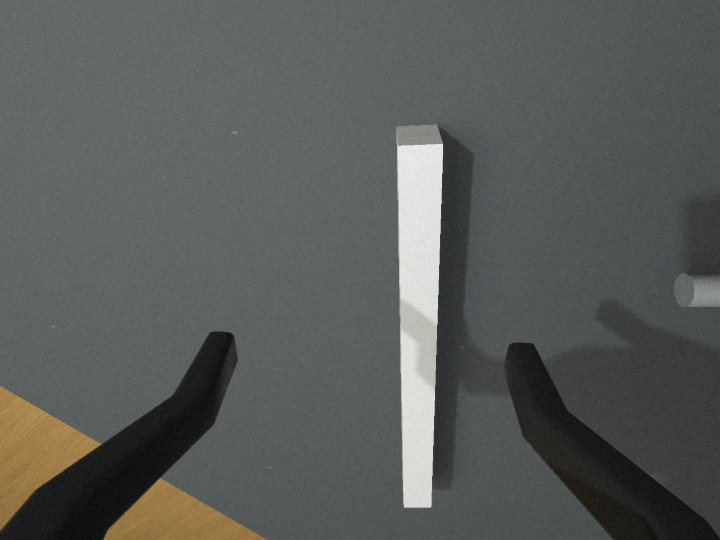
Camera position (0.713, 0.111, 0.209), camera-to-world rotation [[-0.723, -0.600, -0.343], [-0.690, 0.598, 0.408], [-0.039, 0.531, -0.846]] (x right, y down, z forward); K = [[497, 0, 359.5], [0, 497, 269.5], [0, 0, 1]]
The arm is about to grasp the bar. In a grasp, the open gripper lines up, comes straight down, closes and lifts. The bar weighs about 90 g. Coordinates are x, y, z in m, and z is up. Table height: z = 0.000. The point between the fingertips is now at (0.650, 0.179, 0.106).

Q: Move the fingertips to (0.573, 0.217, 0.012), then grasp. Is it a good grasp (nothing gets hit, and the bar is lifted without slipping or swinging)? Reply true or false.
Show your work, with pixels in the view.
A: Open fingertips: (357, 348) and (500, 354)
Their height above the table: 0.012 m
Way in: clear.
The fingers overlap it by 0.013 m from their tips.
Width at the pads: 0.016 m
Once gripped, the pads press on it head-on.
Weight: about 90 g
Center of mass: (417, 353), 0.001 m horizontally from the middle of where it's gripped
The pads can hold that.
Answer: true

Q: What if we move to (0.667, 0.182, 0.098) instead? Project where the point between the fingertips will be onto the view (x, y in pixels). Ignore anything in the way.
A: (318, 309)

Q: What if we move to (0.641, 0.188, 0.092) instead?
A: (372, 355)
